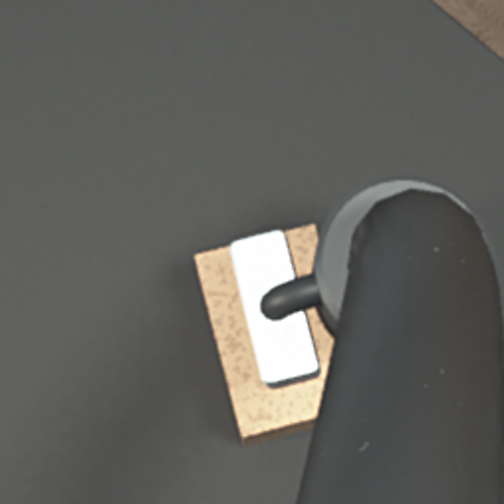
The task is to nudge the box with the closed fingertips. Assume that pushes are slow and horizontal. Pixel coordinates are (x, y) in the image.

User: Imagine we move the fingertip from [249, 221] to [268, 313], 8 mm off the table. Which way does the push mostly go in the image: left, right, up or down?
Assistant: down

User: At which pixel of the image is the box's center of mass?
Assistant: [277, 340]

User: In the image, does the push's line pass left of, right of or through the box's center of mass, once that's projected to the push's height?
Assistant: Through it

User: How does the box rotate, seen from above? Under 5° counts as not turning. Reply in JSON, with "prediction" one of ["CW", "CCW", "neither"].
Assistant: {"prediction": "neither"}
